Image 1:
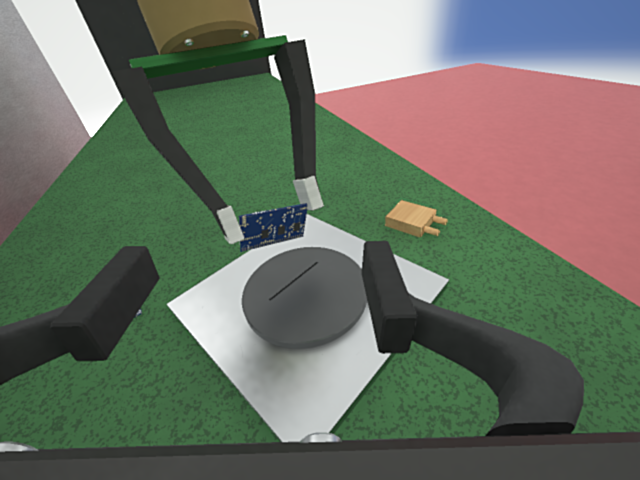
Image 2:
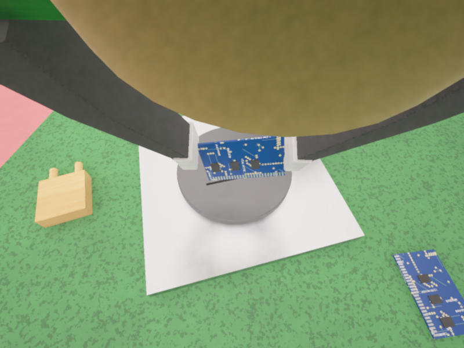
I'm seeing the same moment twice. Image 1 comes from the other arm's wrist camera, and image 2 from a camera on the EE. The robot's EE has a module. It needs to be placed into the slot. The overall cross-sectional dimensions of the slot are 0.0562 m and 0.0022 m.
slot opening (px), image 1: [294, 279]
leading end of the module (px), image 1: [273, 243]
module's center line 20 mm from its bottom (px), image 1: [274, 225]
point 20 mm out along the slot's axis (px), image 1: [291, 262]
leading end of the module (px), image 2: [246, 177]
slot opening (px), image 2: [237, 177]
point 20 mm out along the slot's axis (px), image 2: [238, 164]
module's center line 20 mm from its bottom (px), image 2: [242, 157]
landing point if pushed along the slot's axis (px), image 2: [243, 197]
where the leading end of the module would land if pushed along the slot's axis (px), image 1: [279, 269]

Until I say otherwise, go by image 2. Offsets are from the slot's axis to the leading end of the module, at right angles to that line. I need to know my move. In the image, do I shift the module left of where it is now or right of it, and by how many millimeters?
Left of it, 6.9 mm

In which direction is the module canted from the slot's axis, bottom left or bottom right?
right

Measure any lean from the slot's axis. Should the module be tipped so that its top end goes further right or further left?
right

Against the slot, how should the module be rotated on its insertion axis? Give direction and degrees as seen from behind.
Anticlockwise 17°

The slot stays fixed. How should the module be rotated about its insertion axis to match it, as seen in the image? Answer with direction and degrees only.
counterclockwise 17 degrees

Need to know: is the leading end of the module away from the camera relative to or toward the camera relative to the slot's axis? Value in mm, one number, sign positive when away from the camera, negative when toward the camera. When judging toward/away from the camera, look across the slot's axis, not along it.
-18.8

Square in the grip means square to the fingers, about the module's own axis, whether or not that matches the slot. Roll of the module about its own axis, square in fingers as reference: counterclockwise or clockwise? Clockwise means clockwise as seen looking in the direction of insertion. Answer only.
clockwise

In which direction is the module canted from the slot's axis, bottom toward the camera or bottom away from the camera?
toward

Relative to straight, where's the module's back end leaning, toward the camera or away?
It's leaning away from the camera.
